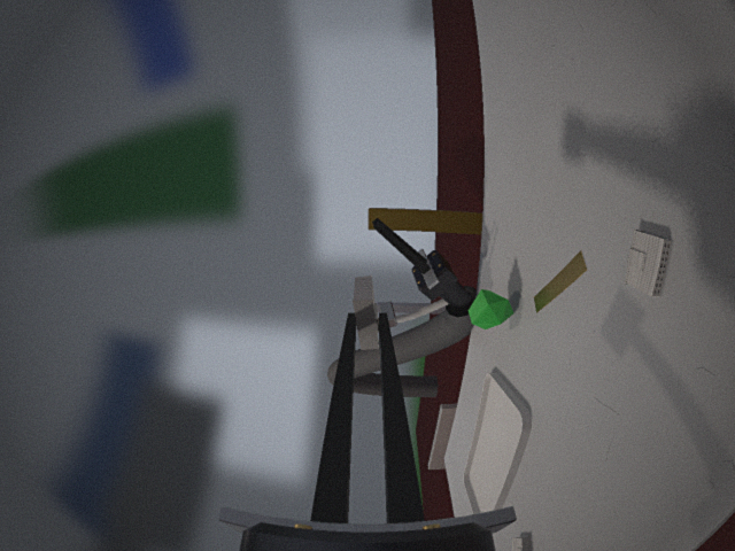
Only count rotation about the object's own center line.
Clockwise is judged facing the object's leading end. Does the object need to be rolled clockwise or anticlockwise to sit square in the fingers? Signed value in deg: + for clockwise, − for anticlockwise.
-6

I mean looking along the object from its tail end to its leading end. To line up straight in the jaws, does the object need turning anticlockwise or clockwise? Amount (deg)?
Clockwise, 6°

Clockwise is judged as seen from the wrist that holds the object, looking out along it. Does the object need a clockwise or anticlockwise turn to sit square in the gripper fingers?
Clockwise

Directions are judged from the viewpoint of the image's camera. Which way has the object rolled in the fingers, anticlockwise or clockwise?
Anticlockwise
